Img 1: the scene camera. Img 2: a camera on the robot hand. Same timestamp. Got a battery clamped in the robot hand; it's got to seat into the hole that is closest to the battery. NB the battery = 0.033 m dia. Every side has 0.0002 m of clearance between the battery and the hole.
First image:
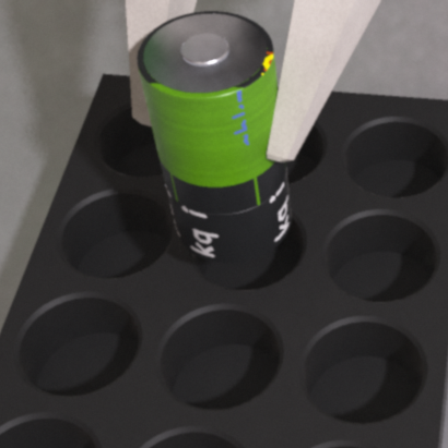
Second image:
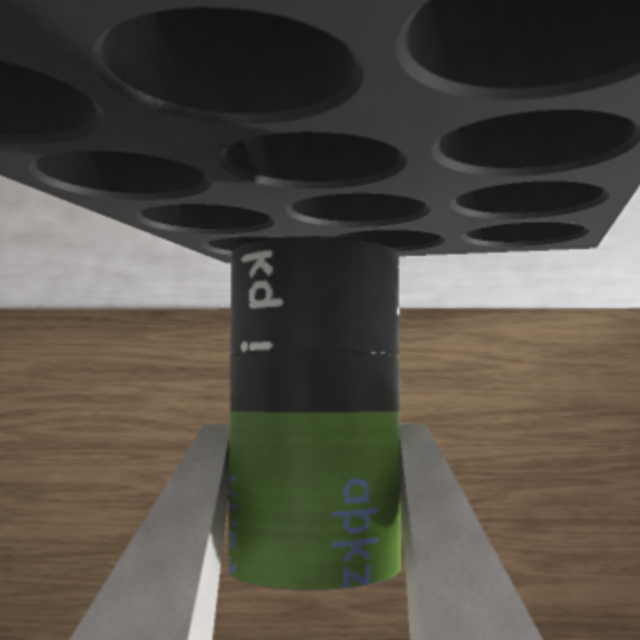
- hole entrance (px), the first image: (247,243)
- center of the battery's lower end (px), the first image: (234,220)
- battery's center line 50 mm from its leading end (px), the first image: (211,86)
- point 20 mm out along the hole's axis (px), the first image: (239,199)
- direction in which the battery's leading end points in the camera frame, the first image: [-0.02, 0.62, 0.79]
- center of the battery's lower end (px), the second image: (315,254)
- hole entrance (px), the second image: (313,164)
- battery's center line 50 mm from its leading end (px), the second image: (314,510)
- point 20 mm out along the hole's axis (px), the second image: (313,268)
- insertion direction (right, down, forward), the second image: [0.00, -1.00, 0.03]
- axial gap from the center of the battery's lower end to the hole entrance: 16.6 mm
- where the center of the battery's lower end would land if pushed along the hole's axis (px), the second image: (315,171)
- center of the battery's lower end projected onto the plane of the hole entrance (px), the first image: (241,255)
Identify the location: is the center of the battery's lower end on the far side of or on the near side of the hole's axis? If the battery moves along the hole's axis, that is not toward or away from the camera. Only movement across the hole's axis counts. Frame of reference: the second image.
far side
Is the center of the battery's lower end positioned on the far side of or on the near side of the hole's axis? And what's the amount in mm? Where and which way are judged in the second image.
far side, 4.9 mm
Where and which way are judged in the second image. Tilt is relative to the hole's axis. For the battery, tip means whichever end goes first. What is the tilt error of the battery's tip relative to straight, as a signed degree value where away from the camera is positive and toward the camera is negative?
+2.4°
